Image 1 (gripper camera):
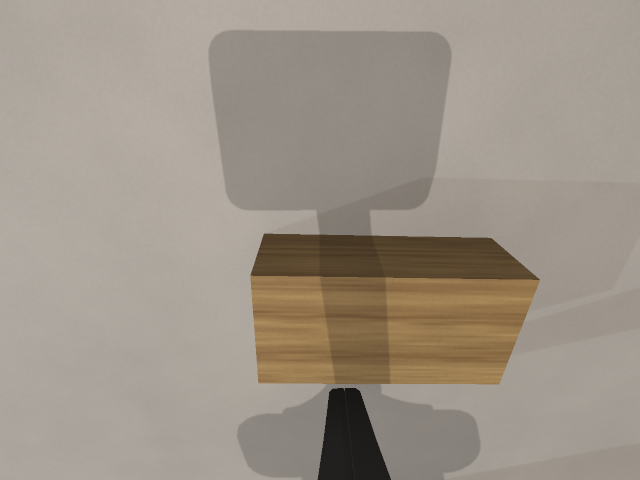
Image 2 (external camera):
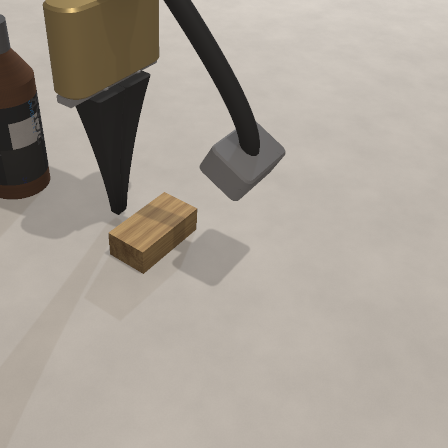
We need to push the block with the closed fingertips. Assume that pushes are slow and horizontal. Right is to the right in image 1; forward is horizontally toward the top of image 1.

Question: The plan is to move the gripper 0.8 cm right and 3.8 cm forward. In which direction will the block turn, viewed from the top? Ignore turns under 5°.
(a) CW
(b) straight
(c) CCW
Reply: b
